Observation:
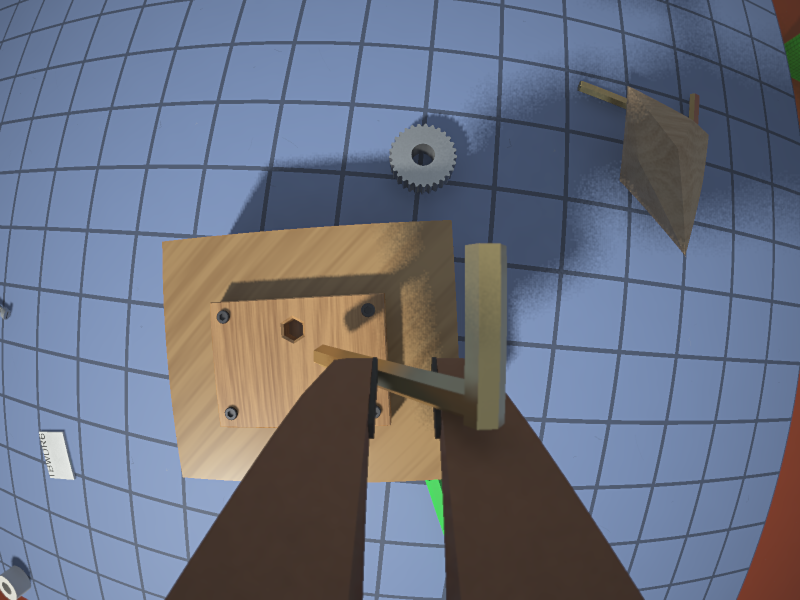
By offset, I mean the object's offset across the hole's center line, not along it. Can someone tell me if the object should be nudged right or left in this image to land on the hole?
It should be nudged left.

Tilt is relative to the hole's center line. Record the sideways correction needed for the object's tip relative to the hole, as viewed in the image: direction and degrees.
Right, 30.9°

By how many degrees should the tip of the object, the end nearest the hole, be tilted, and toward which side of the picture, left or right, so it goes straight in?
30.9° to the right

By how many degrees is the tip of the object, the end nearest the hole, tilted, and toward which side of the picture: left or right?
30.9° to the left

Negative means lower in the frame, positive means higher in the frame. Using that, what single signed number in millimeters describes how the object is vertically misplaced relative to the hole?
-7.2 mm
